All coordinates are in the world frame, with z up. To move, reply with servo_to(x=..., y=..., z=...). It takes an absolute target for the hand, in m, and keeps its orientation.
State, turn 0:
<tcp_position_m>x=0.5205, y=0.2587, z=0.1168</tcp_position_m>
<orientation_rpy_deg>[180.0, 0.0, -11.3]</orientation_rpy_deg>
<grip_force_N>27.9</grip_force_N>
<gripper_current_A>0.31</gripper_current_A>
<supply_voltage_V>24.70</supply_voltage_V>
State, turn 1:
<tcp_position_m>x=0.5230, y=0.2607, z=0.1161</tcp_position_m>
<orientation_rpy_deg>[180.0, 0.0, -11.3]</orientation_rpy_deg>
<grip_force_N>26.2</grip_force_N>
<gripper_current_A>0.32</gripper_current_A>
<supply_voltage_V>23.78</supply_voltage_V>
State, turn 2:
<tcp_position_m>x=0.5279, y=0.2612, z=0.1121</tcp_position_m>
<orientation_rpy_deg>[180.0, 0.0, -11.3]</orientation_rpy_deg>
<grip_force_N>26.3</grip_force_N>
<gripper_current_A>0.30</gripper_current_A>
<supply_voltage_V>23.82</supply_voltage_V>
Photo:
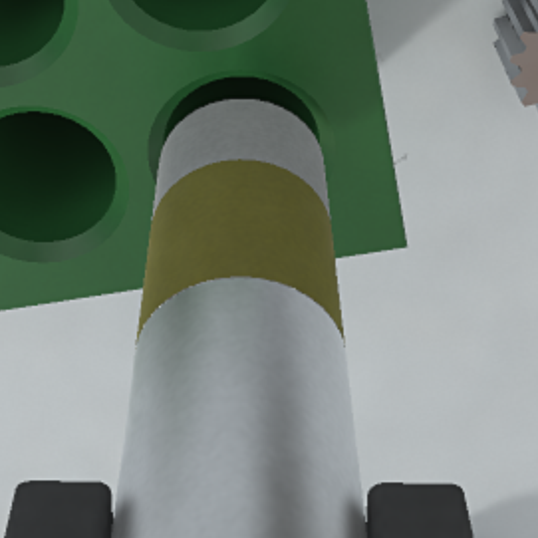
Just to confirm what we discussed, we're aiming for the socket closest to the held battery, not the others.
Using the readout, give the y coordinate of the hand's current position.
0.2612
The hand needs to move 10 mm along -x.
servo_to(x=0.5179, y=0.2612, z=0.1121)
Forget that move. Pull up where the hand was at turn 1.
x=0.5230, y=0.2607, z=0.1161
